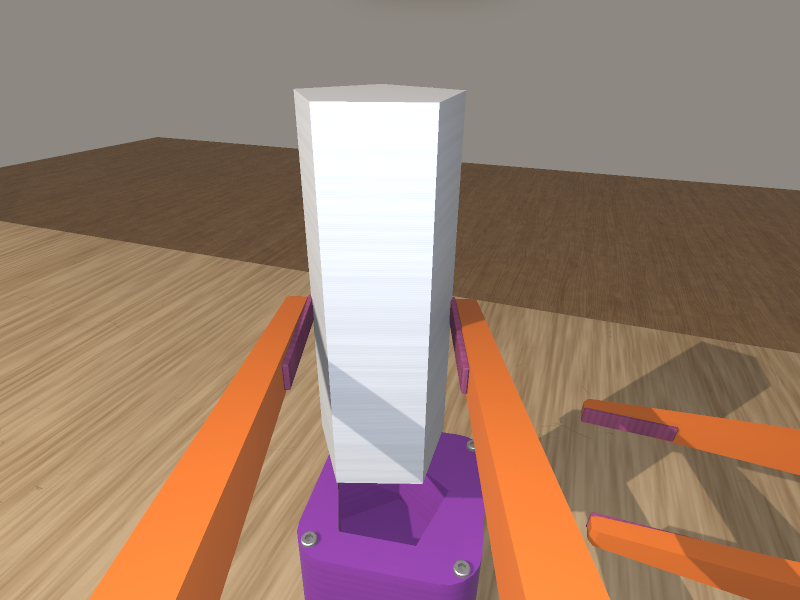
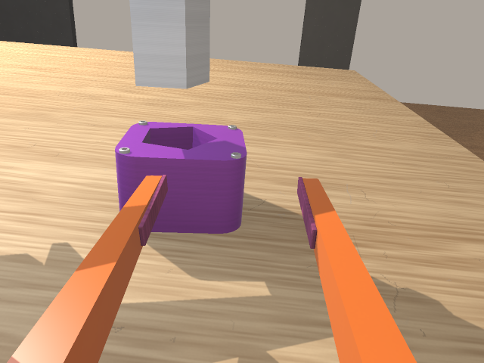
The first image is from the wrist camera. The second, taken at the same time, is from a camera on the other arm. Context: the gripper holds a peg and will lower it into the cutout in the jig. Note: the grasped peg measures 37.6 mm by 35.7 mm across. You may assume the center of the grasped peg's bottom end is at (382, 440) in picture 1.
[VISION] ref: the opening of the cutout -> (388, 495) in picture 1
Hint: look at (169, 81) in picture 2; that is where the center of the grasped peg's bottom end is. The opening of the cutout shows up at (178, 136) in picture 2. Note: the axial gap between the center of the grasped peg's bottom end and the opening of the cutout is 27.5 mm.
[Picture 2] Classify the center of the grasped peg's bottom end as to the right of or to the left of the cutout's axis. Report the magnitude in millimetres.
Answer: 4.2 mm left
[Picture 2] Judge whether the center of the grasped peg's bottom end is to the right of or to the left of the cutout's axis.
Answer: Left
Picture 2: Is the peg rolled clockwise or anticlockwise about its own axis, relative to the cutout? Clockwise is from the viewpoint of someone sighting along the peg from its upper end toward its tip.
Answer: Anticlockwise
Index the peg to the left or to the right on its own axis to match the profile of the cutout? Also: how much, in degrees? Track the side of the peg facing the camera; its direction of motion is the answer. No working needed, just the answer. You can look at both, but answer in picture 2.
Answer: 11° left
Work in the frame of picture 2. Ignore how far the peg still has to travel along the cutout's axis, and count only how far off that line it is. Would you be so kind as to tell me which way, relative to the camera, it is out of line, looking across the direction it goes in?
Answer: Away from the camera
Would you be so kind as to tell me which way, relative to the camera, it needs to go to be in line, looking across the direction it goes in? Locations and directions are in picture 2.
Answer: Toward the camera
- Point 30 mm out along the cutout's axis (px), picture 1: (389, 425)
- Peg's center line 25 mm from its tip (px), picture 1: (381, 372)
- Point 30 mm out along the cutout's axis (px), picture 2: (178, 77)
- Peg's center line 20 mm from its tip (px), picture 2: (168, 38)
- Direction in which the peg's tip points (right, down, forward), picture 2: [-0.04, 0.91, 0.41]
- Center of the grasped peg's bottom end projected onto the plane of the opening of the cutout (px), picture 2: (170, 135)
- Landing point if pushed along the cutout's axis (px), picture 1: (382, 505)
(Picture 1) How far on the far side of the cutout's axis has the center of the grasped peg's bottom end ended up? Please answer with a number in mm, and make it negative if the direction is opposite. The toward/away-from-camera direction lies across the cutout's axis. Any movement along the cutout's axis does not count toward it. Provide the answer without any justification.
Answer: -4.0
